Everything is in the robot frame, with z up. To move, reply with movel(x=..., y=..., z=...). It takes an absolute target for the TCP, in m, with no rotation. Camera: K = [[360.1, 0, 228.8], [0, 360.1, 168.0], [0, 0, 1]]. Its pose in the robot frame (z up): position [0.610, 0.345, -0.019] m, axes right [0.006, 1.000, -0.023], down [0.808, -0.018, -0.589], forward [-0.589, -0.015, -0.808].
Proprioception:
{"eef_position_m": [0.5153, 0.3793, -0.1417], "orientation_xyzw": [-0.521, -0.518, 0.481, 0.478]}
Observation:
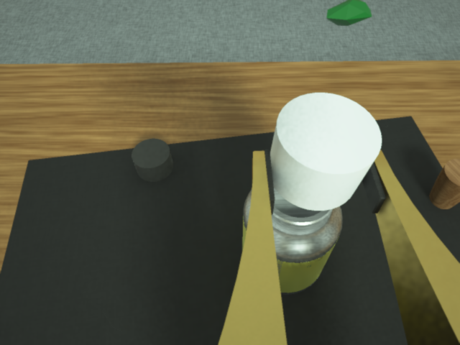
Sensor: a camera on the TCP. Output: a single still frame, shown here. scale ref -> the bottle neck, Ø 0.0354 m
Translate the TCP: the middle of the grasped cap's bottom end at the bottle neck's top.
movel(x=0.5154, y=0.3751, z=-0.1571)
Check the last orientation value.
[-0.521, -0.518, 0.481, 0.478]
